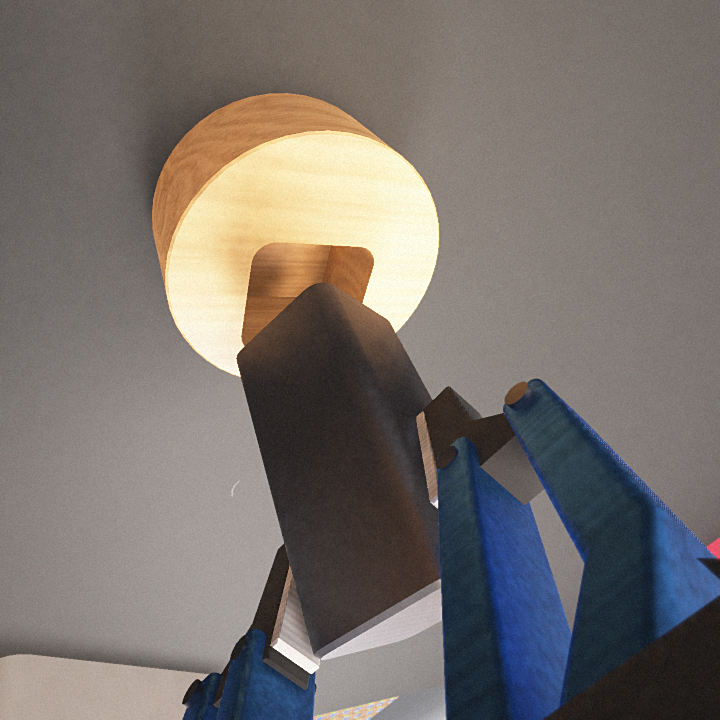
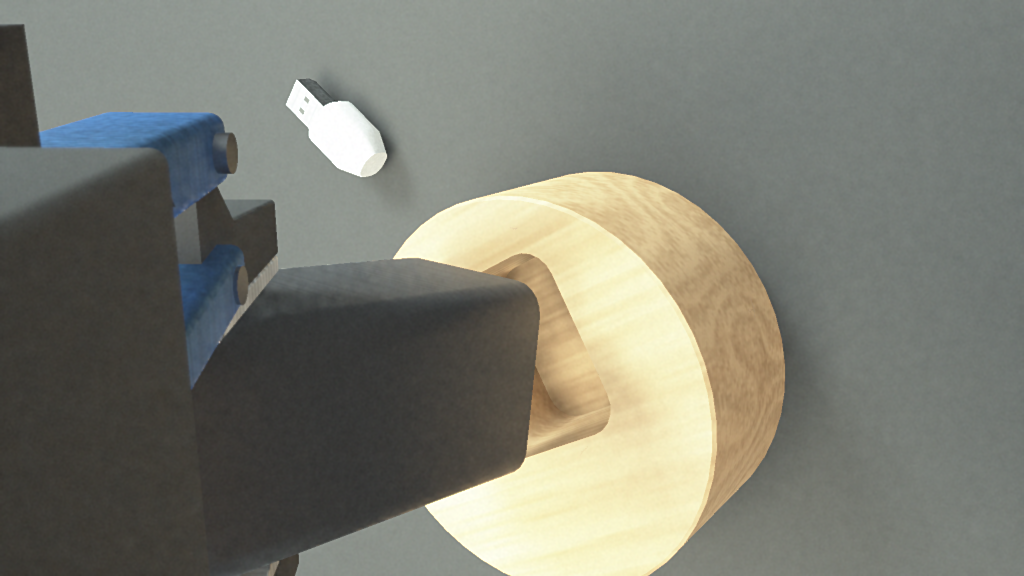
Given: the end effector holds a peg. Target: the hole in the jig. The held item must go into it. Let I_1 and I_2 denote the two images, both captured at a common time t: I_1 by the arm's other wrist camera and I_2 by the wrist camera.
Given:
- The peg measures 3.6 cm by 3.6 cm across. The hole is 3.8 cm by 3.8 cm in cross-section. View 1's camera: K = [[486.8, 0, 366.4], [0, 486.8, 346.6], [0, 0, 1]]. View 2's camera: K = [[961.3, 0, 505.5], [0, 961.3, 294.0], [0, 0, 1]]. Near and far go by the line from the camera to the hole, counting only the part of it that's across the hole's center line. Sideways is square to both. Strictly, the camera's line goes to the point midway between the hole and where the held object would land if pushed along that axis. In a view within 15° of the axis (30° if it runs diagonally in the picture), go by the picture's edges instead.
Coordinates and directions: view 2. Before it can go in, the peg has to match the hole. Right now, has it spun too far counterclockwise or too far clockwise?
clockwise
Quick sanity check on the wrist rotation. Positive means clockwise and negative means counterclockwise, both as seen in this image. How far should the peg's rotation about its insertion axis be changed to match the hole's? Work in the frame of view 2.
-31°
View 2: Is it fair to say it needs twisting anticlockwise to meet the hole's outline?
Yes
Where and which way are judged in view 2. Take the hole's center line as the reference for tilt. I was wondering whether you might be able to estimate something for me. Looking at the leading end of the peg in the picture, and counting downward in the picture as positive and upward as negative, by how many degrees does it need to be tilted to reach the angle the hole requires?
-9°
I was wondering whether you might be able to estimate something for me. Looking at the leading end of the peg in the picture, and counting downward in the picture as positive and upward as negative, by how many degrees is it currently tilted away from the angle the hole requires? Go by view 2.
+9°
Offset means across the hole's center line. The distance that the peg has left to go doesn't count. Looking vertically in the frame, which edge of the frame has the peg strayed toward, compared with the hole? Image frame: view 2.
The top edge
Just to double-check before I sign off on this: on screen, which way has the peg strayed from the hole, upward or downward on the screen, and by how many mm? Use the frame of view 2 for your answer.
Upward, 4.5 mm
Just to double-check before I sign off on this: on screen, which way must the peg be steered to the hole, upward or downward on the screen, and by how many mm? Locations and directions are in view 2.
Downward, 4.5 mm
